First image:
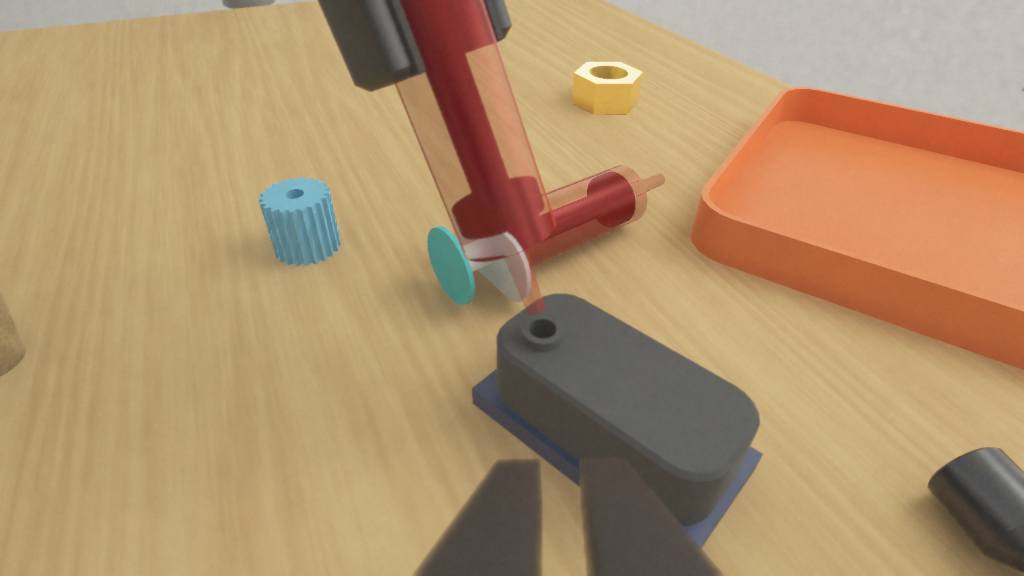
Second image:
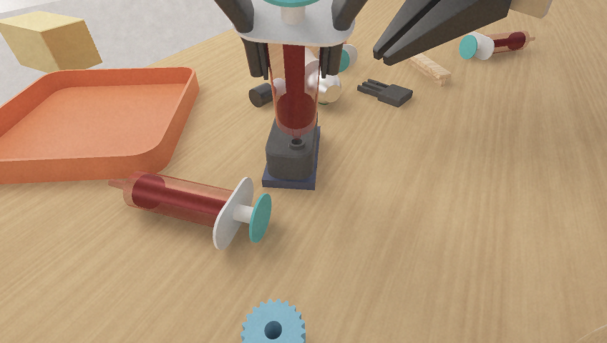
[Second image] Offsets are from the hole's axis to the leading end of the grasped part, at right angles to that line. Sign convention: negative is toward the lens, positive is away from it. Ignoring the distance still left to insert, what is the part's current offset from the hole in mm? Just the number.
-2.2
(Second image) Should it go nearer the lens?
No
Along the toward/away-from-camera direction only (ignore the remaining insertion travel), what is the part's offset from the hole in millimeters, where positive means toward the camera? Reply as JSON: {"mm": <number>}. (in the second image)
{"mm": 2.2}
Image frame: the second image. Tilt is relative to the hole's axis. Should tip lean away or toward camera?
toward
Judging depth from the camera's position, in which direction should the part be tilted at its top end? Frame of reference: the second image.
Away from the camera's position
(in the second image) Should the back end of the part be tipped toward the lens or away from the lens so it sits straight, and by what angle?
Away from the lens, 24.7°
